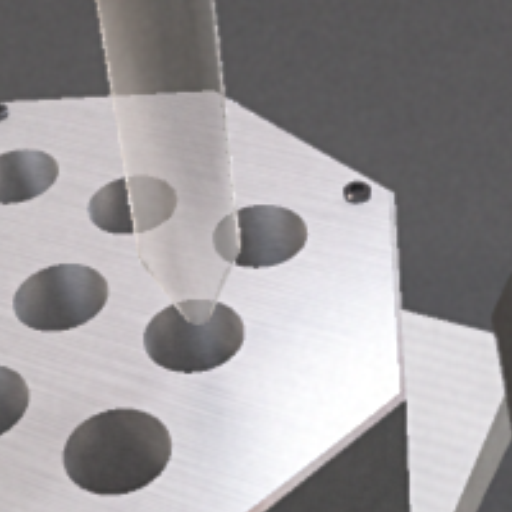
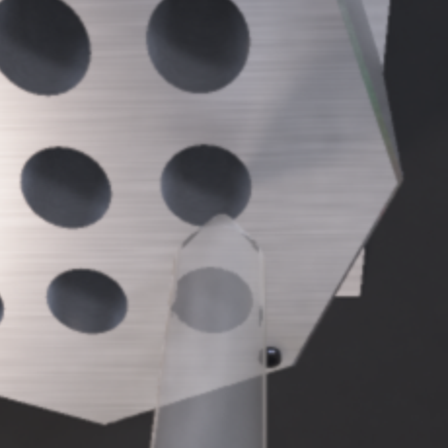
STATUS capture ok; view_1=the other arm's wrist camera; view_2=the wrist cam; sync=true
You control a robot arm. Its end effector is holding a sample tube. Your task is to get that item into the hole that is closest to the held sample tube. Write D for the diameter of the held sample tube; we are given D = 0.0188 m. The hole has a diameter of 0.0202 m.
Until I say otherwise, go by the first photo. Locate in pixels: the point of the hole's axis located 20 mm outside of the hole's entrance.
[181, 260]
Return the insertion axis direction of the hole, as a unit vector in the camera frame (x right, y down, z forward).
[0.15, 0.78, 0.60]
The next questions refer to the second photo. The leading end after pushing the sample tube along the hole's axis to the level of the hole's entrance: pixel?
[223, 199]
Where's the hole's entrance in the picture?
[206, 187]
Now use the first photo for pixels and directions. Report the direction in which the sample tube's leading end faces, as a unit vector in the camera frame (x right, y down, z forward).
[0.13, 0.81, 0.58]
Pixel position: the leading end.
[198, 316]
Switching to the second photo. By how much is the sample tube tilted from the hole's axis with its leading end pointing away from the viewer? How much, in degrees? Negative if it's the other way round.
+2
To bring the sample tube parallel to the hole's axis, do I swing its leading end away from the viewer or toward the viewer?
toward
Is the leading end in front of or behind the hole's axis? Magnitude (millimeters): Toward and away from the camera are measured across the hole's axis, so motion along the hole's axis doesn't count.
2.7 mm behind
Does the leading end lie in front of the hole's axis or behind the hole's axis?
behind
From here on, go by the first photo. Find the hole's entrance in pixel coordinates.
[193, 335]
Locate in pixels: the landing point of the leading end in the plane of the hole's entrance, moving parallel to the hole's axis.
[203, 350]
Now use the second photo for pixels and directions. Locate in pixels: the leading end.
[222, 223]
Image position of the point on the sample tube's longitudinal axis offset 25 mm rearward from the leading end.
[218, 291]
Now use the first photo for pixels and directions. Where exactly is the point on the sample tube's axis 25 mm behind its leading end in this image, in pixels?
[184, 213]
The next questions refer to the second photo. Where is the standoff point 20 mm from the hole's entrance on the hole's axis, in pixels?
[202, 240]
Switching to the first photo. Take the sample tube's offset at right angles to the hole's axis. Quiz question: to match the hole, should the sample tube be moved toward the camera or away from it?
Away from it
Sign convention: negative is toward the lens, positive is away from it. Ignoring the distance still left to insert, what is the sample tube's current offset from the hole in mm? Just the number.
-4.6
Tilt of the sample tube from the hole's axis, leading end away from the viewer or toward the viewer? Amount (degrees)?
2° toward
